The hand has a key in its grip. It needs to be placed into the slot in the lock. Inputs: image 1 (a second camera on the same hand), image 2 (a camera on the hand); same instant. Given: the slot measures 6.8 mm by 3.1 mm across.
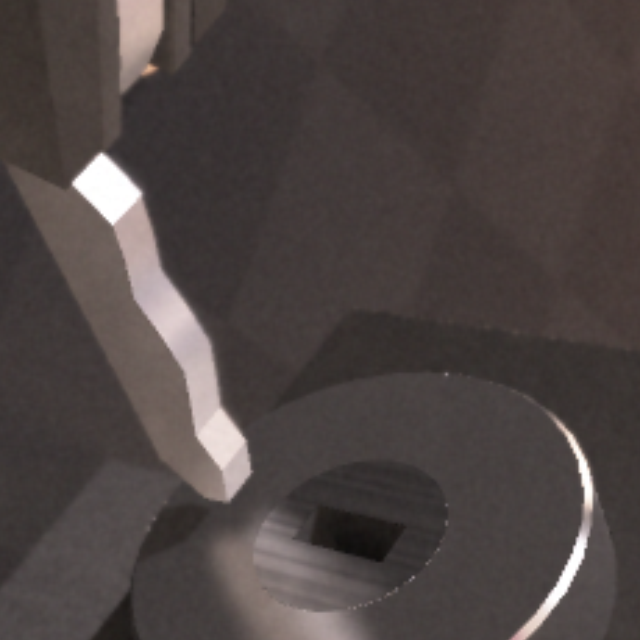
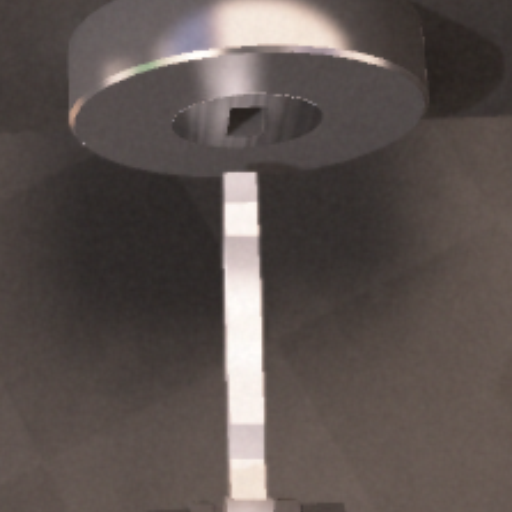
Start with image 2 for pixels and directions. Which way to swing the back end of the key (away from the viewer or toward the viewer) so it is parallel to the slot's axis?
Toward

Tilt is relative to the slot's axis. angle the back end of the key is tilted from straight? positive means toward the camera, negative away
-2.0°

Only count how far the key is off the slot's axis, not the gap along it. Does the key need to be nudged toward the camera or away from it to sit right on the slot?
Toward it

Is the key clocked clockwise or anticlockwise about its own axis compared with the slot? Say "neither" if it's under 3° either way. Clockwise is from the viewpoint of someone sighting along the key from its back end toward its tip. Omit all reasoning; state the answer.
neither

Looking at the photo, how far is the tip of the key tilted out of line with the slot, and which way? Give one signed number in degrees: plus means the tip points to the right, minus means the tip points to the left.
1.9°

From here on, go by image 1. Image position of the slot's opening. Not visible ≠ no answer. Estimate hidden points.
[349, 533]

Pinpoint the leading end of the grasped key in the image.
[228, 485]

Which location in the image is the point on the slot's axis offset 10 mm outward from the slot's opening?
[295, 416]

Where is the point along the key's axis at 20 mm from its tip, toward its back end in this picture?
[102, 236]

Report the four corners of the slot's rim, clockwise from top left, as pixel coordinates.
[318, 505], [407, 526], [381, 563], [292, 540]

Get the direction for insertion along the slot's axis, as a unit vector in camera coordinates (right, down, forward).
[0.37, 0.71, 0.59]

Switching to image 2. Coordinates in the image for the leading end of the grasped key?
[239, 175]

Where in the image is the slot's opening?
[246, 121]

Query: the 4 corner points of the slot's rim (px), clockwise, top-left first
[230, 107], [268, 106], [262, 135], [226, 136]

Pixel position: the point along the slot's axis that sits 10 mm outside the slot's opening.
[253, 236]

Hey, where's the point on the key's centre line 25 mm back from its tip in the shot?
[246, 462]

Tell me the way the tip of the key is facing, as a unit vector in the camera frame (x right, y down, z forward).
[0.02, -0.96, 0.29]

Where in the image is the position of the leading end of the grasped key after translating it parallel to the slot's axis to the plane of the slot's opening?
[238, 157]

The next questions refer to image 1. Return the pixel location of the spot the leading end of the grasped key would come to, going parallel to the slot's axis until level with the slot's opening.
[237, 503]
